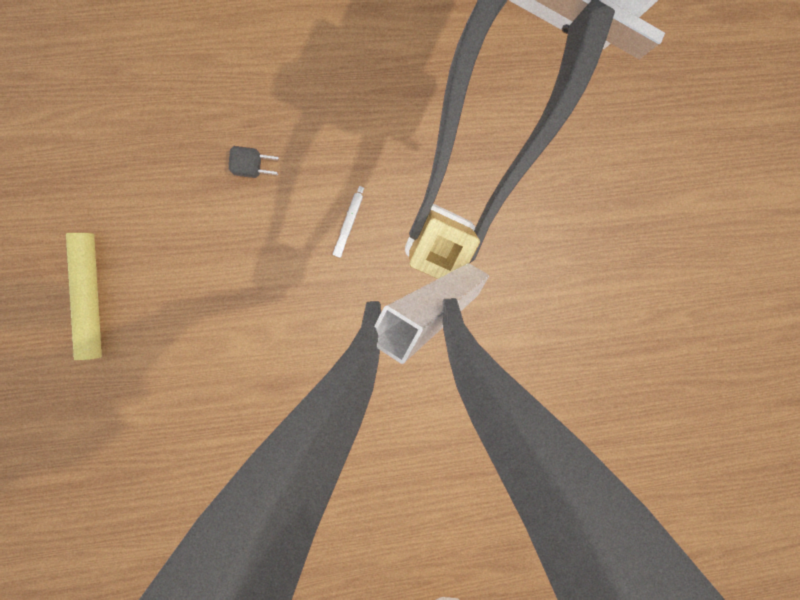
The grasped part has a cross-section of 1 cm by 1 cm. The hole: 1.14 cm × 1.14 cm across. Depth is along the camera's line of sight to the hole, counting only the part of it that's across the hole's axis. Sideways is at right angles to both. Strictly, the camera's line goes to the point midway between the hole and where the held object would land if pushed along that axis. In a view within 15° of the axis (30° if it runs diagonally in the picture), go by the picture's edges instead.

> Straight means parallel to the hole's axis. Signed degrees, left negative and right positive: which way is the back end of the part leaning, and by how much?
-14°
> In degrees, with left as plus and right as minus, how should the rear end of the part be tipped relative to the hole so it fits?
-14°
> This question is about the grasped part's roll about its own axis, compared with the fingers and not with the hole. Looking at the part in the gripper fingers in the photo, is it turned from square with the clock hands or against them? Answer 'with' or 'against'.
with
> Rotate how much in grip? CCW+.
+30°
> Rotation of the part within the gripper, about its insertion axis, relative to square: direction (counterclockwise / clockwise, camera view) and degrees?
clockwise, 30°
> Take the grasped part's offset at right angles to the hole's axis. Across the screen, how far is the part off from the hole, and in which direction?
6.7 mm to the right
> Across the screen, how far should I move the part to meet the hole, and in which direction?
6.7 mm to the left
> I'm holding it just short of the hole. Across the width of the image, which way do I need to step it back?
To the left.
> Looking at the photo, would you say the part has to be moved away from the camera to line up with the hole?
No
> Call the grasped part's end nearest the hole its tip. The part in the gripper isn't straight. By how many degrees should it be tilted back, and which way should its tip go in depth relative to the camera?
16°, tip toward the camera
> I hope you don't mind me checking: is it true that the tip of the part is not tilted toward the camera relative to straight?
Yes
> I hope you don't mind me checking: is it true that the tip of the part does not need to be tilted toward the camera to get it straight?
No
